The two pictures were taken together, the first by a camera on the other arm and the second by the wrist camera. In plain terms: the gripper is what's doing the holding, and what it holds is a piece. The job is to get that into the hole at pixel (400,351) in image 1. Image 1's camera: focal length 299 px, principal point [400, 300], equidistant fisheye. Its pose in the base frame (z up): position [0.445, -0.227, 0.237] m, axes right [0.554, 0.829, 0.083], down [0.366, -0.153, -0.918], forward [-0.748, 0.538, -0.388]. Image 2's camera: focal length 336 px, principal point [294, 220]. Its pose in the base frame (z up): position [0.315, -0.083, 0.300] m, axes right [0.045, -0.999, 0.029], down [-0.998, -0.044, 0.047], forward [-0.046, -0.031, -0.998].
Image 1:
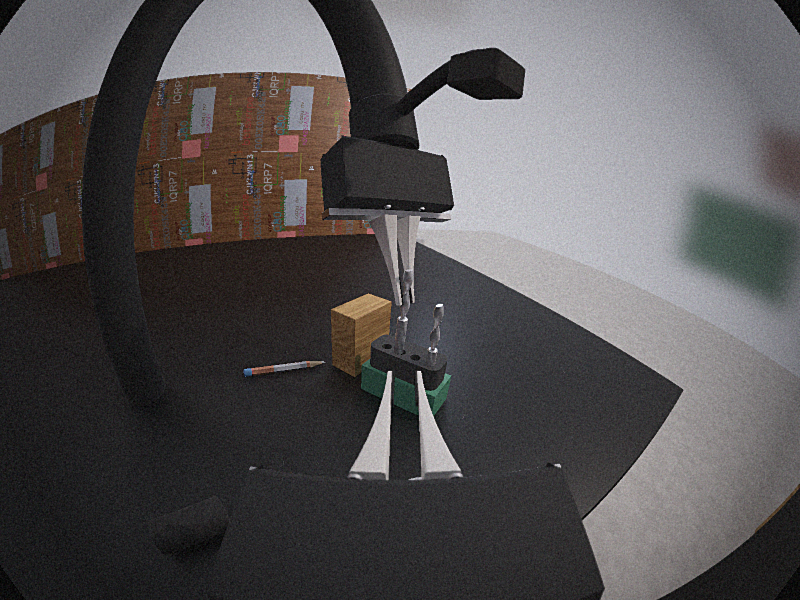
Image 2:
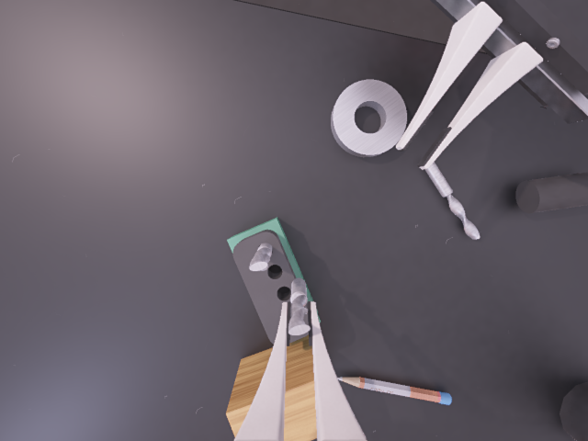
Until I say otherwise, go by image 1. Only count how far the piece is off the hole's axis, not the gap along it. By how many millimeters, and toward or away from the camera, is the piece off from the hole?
11.5 mm toward the camera.

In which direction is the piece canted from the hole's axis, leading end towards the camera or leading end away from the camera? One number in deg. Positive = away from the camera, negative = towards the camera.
-2

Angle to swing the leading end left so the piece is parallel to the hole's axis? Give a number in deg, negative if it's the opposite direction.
-2

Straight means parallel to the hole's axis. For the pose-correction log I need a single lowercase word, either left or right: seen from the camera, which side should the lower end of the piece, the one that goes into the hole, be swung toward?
right
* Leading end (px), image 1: [398, 352]
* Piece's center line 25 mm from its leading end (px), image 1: [401, 327]
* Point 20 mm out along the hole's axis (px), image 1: [402, 333]
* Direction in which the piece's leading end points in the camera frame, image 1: [-0.11, 0.92, 0.36]
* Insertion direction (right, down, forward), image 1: [-0.08, 0.92, 0.39]
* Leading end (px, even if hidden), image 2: [298, 284]
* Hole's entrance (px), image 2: [284, 293]
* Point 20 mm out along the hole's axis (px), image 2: [284, 302]
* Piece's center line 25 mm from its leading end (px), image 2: [298, 295]
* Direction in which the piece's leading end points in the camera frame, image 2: [0.01, -0.05, 1.00]
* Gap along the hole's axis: 6.5 mm
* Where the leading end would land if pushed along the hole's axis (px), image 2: [298, 282]
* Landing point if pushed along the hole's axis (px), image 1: [397, 358]

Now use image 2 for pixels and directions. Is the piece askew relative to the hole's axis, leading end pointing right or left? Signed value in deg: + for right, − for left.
2

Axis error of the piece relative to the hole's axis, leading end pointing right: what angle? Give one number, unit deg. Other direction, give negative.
2

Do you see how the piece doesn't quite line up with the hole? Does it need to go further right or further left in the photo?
It needs to go further left.

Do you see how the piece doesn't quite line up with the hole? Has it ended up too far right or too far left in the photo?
It's ended up too far right.
